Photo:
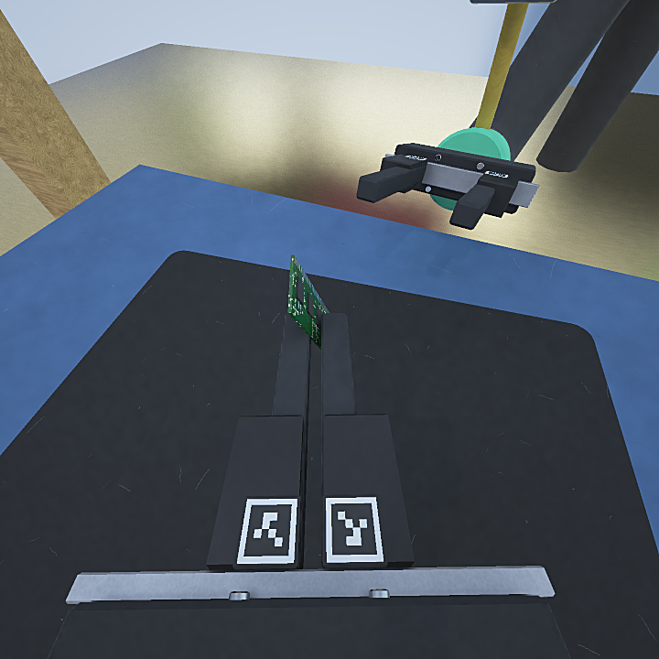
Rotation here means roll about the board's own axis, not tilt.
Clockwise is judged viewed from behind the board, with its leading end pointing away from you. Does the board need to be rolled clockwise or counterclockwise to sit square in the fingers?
Clockwise
